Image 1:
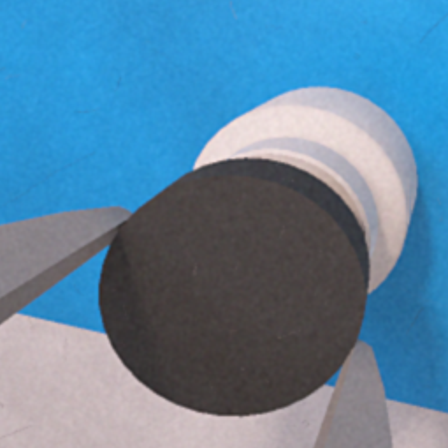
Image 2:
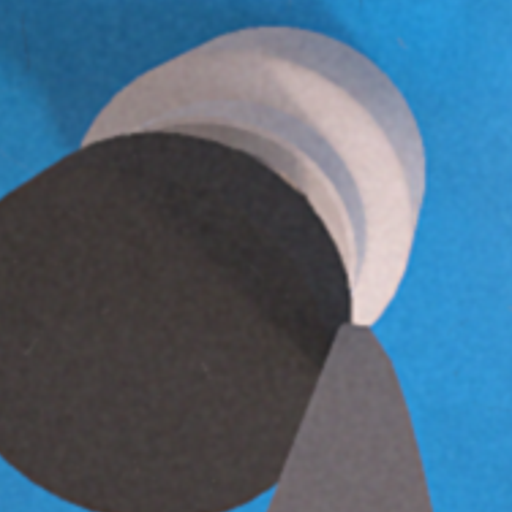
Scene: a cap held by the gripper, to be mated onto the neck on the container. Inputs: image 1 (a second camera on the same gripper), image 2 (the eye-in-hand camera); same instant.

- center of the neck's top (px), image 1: [275, 241]
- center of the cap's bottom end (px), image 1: [253, 270]
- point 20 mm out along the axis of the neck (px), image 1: [249, 275]
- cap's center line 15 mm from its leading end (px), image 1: [235, 299]
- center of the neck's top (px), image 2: [208, 259]
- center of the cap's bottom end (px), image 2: [175, 301]
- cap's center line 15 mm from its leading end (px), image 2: [133, 352]
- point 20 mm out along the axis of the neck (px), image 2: [169, 308]
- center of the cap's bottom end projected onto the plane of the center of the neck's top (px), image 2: [208, 260]
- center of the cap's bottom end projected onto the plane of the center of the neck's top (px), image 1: [275, 241]
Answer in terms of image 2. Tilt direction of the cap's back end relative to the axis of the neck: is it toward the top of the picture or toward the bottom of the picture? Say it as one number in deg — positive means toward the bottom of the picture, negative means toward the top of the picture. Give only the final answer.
4
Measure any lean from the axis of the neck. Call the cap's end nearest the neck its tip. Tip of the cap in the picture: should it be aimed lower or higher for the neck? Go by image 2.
lower
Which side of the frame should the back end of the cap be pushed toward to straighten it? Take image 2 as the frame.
Right
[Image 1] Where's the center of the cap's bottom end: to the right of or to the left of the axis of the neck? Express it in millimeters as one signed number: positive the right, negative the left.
0.0
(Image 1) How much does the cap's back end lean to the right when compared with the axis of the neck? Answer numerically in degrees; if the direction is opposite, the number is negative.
5
